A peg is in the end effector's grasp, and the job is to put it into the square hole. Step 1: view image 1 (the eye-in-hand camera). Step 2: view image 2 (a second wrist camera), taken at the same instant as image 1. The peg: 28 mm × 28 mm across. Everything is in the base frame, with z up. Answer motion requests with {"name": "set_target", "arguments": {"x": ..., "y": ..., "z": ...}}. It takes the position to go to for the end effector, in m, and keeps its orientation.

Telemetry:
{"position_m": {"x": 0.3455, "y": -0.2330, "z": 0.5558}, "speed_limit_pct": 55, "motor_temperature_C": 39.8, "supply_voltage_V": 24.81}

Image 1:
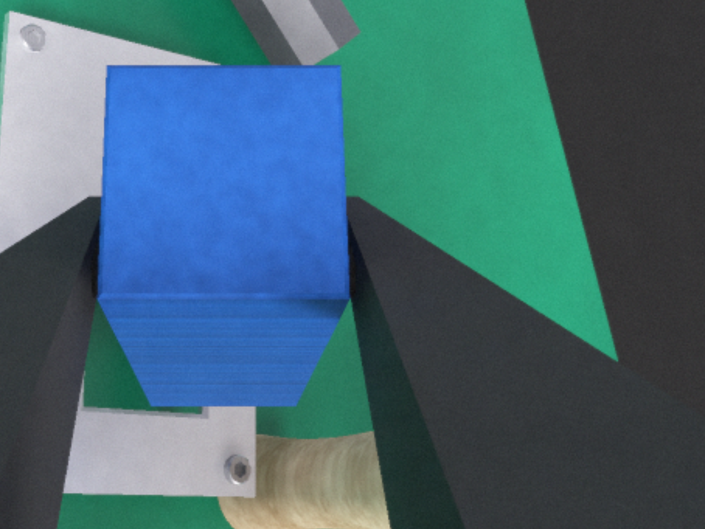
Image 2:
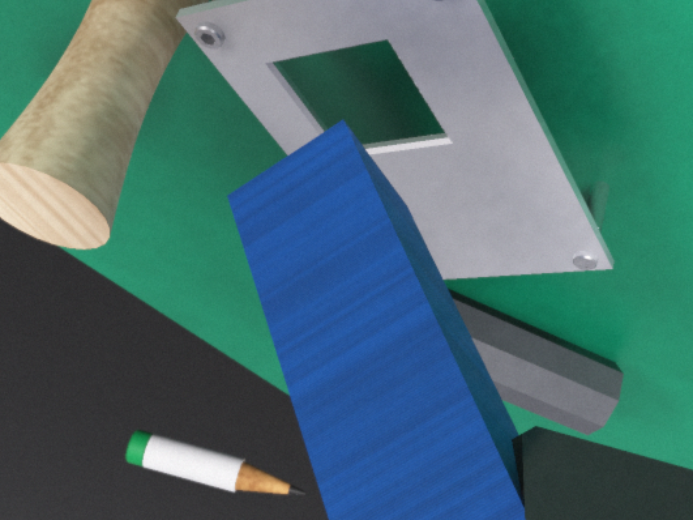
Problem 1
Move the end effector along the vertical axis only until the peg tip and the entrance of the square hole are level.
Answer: {"name": "set_target", "arguments": {"x": 0.3455, "y": -0.2330, "z": 0.5275}}
